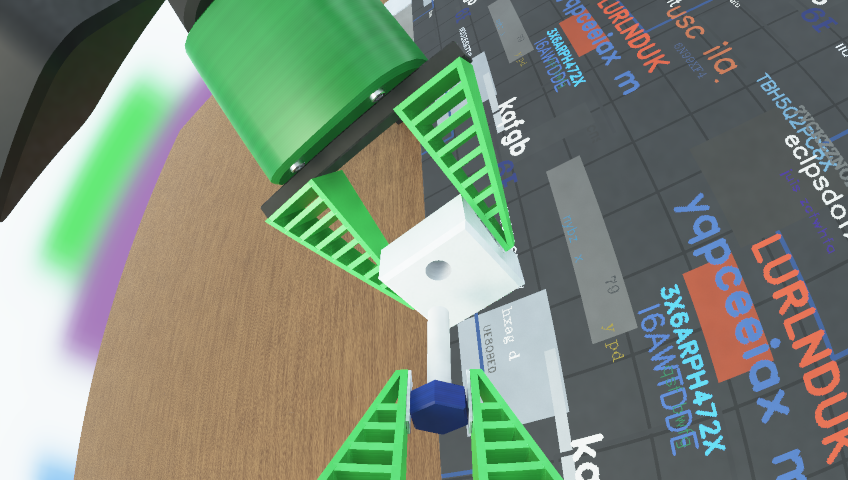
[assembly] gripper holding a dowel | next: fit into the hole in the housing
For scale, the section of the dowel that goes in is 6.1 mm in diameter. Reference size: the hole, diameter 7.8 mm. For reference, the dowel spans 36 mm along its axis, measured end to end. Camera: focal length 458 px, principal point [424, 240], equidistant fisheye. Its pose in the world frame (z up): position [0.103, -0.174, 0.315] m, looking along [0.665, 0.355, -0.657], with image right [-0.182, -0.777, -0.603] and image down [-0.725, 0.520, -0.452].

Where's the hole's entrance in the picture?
[438, 270]
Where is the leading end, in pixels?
[438, 313]
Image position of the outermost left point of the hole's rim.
[425, 271]
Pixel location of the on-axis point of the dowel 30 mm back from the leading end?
[439, 398]
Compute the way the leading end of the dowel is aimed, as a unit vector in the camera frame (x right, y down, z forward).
[0.02, -0.57, 0.82]
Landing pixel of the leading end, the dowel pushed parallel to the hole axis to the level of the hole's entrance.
[437, 289]
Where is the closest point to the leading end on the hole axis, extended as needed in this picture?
[440, 294]
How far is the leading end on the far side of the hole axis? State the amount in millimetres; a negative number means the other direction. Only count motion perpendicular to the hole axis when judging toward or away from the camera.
7.6
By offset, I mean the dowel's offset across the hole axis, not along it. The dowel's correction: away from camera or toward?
Toward the camera.
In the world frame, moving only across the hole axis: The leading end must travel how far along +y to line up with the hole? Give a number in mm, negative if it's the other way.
-5.0
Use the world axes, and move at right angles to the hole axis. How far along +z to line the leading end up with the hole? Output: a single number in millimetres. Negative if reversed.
5.6
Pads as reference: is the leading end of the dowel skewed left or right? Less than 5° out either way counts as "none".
none
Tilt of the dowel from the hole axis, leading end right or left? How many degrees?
Right, 2°
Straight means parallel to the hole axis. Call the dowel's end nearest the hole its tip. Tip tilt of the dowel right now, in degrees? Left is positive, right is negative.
-2°
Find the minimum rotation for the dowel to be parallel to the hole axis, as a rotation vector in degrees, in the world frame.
[0, -2, 1]
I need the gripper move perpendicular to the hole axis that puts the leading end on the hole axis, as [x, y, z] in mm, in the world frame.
[1.5, -5.0, 5.6]
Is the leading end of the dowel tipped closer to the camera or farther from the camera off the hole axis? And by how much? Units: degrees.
Farther, 1°
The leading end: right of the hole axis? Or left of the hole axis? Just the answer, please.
Left
